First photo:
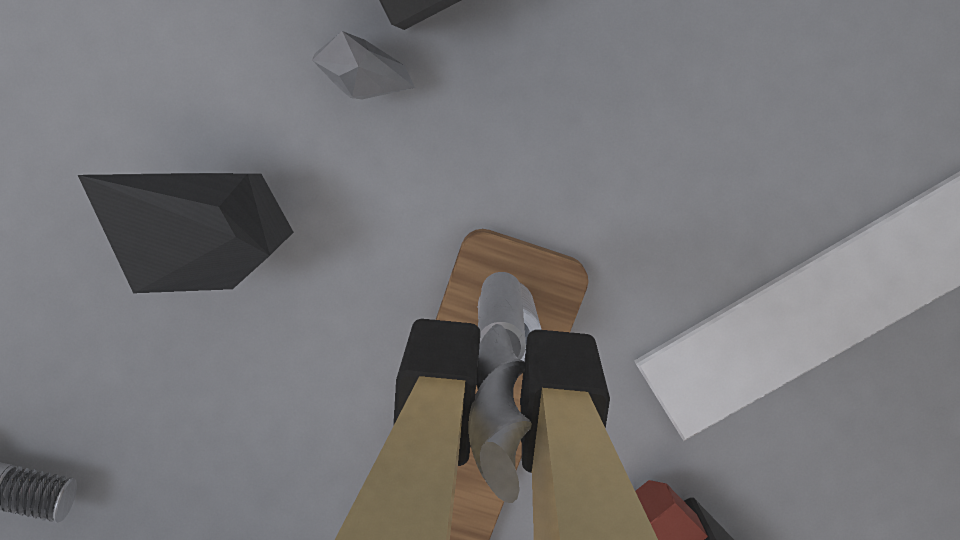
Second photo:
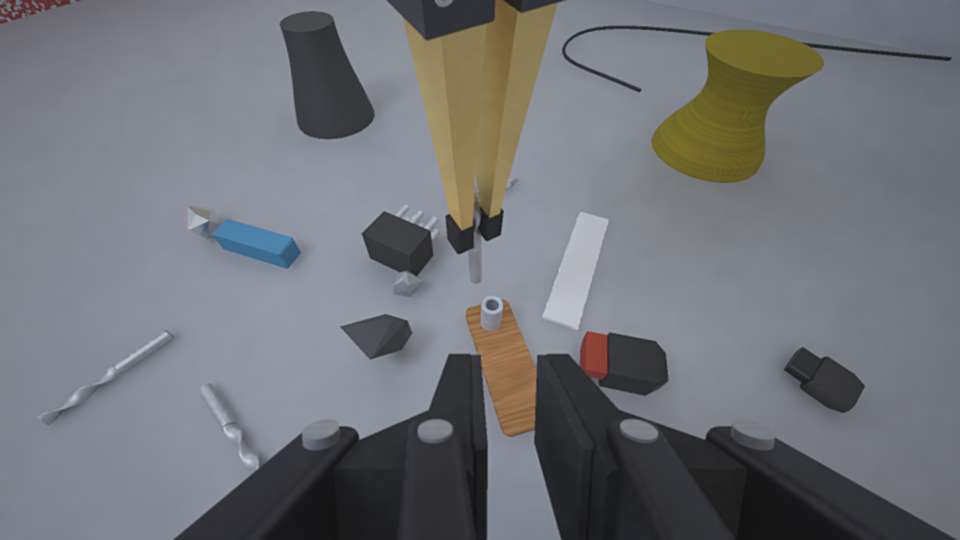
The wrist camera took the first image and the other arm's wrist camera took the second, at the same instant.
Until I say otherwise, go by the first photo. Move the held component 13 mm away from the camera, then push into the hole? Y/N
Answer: No. Tilt the held component's back end 2.5° right, pivoting on its leading end. Then make that move, and guide it straight in.
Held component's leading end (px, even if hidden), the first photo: (501, 290)
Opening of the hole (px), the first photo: (510, 337)
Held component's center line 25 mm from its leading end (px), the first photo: (501, 338)
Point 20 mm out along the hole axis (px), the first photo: (517, 378)
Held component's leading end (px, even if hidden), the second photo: (476, 279)
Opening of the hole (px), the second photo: (492, 304)
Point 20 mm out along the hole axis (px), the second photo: (494, 283)
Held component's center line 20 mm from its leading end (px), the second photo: (475, 256)
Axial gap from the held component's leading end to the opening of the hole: 11 mm
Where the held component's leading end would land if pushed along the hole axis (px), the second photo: (475, 290)
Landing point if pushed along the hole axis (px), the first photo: (498, 273)
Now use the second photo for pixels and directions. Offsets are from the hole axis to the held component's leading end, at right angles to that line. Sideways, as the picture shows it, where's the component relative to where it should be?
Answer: Too far left
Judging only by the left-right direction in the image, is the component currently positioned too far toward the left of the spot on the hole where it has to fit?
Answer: Yes
